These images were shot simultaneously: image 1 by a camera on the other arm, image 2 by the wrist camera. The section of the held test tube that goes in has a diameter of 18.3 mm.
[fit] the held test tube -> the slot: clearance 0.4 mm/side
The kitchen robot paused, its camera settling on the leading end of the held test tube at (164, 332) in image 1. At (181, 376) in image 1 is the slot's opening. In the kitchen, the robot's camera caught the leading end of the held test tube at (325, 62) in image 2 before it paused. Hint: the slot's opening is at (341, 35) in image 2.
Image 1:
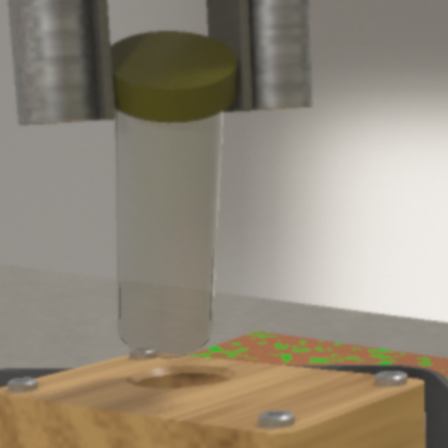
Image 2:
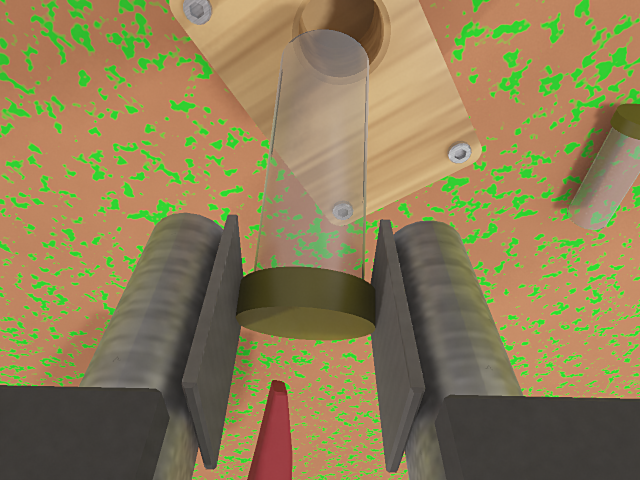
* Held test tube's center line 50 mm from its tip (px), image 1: (169, 89)
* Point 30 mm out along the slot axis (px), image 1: (172, 222)
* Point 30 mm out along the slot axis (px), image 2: (348, 84)
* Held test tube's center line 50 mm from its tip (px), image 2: (307, 293)
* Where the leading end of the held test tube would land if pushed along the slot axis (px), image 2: (324, 49)
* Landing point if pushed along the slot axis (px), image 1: (167, 381)
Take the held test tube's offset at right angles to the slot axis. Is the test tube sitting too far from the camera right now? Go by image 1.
No
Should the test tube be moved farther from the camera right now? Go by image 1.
Yes
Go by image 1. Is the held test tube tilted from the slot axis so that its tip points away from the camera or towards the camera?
Away
